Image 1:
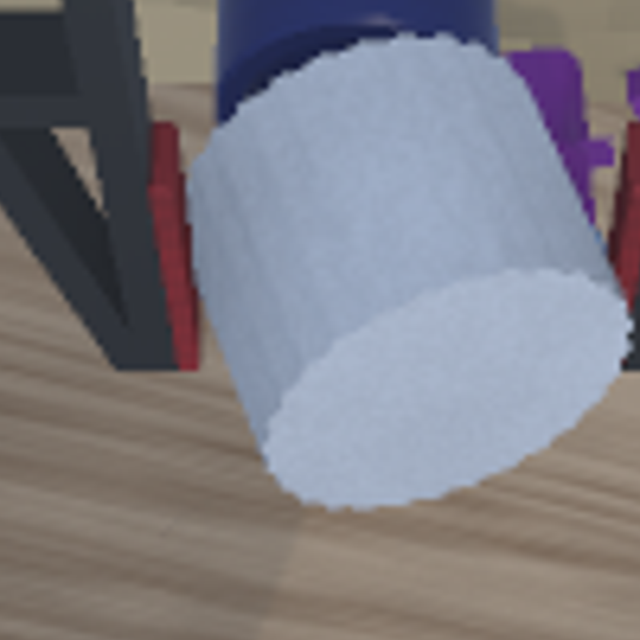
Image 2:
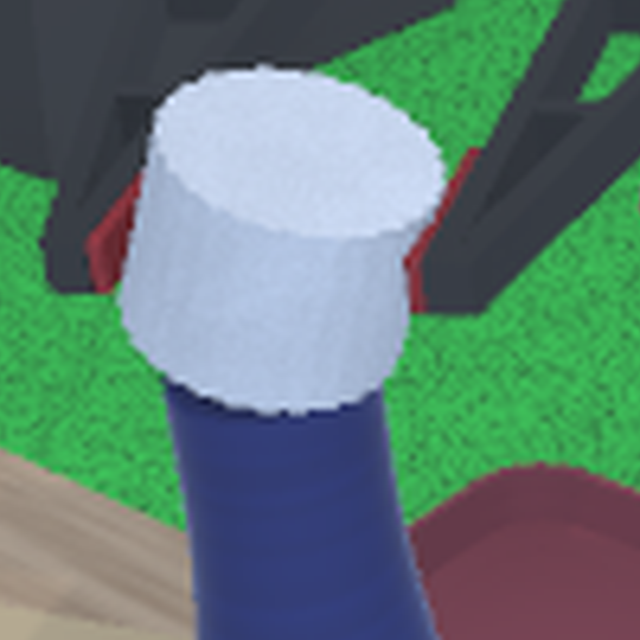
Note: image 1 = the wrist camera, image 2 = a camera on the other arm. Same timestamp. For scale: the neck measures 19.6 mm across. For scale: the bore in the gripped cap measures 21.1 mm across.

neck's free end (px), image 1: (356, 119)
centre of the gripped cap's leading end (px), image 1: (356, 175)
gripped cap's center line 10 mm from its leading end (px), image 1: (405, 293)
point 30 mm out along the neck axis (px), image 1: (354, 509)
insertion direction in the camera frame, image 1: [0.00, -0.94, 0.34]
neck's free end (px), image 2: (269, 360)
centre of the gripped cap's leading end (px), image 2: (261, 319)
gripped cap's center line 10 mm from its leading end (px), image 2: (282, 229)
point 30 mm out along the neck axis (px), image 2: (221, 62)
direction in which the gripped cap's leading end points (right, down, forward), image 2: [-0.23, 0.86, 0.46]
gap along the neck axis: 4.4 mm
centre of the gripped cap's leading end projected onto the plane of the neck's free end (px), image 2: (268, 361)
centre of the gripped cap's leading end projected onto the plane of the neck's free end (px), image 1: (356, 122)

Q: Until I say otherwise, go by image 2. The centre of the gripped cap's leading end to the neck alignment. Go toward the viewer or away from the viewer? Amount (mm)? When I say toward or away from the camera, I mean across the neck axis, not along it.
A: away, 0.2 mm

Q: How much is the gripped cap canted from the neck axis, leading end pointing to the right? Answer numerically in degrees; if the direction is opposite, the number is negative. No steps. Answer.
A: -18

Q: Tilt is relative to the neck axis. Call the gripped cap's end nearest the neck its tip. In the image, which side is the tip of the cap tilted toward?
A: Left

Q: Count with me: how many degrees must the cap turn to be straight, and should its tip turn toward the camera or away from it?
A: 8 degrees, toward the camera.

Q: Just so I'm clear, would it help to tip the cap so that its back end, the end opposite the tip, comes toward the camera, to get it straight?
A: No

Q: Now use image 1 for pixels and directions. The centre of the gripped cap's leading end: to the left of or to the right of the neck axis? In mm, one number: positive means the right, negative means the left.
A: 0.0
